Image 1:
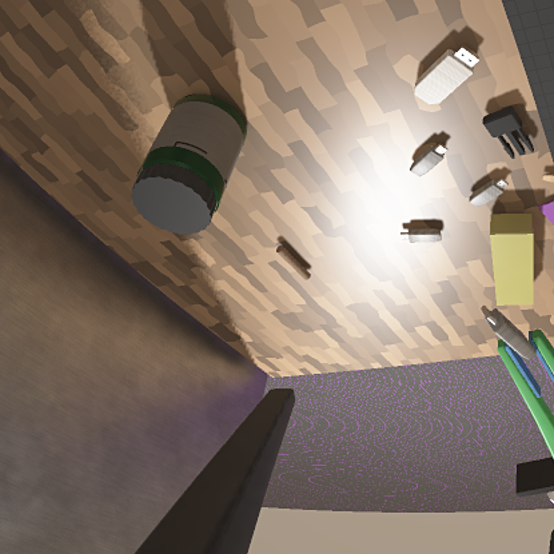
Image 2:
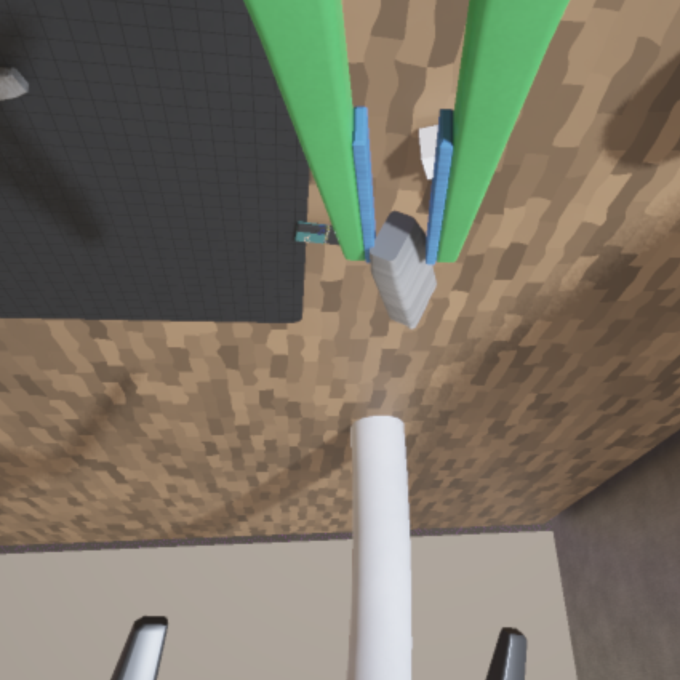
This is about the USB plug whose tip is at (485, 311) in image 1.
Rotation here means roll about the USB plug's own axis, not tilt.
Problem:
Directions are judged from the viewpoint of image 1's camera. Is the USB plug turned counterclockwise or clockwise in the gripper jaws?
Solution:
counterclockwise

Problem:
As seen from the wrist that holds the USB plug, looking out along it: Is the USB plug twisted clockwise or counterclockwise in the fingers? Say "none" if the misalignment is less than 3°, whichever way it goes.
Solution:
clockwise

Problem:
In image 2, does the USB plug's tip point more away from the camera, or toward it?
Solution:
away
